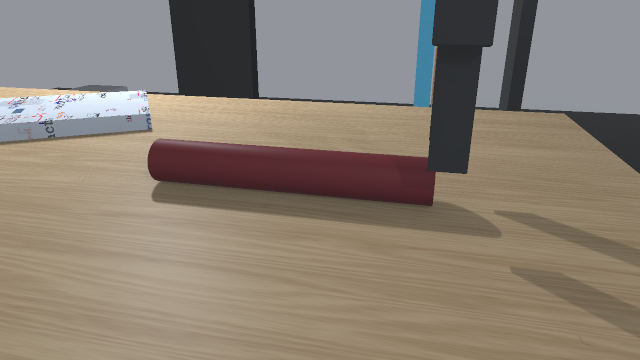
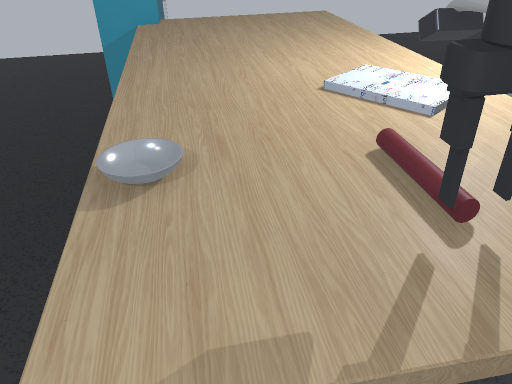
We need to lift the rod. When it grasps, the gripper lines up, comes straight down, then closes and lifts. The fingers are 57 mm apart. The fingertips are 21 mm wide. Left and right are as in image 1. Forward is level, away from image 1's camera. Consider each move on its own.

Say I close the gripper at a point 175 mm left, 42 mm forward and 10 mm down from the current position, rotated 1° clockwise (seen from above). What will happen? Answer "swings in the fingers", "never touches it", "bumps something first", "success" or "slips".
slips

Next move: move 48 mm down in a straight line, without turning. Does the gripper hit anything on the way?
Yes.

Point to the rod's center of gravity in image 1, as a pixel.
[287, 170]
